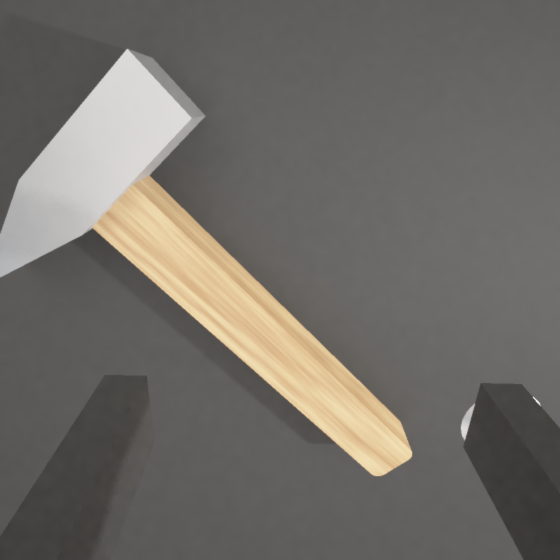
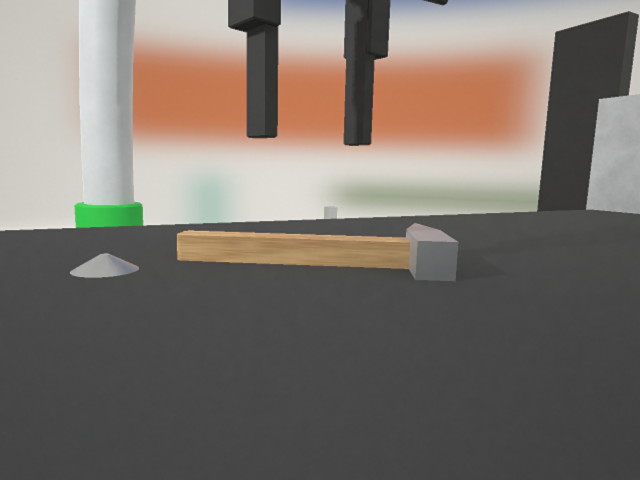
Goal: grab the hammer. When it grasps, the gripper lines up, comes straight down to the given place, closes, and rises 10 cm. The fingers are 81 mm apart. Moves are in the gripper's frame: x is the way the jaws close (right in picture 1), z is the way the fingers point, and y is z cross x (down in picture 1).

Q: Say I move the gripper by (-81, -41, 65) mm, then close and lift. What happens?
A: The fingers miss it, and close on air.
